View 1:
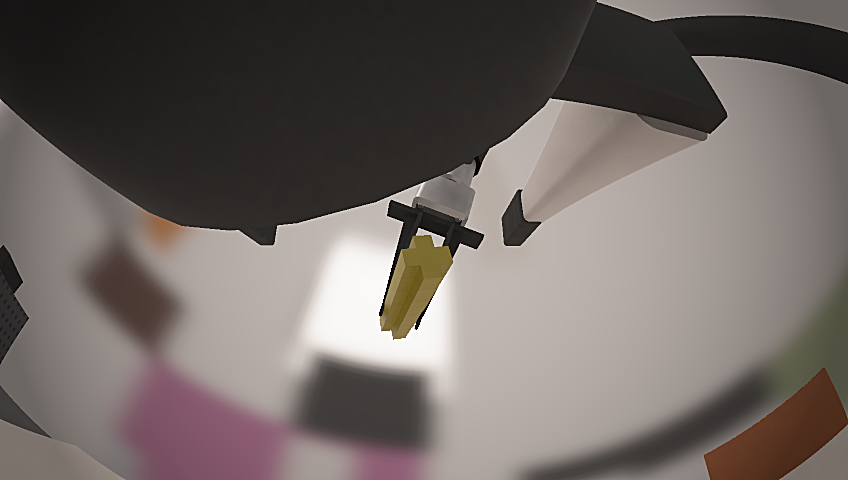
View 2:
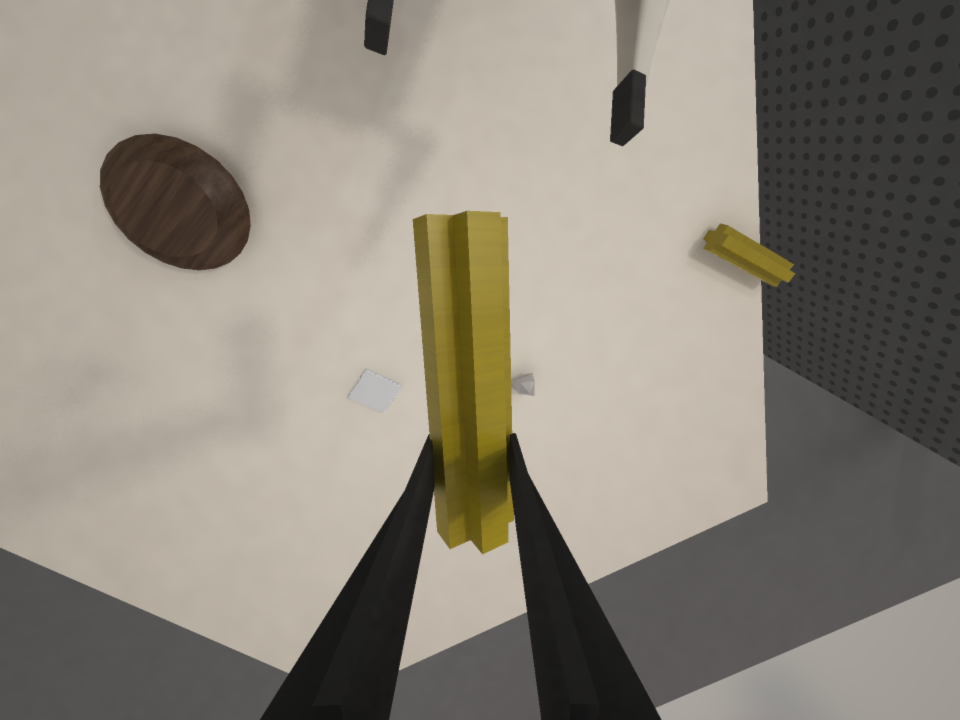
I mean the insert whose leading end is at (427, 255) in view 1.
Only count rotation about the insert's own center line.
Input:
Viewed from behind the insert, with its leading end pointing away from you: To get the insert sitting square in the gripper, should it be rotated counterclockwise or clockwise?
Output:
counterclockwise
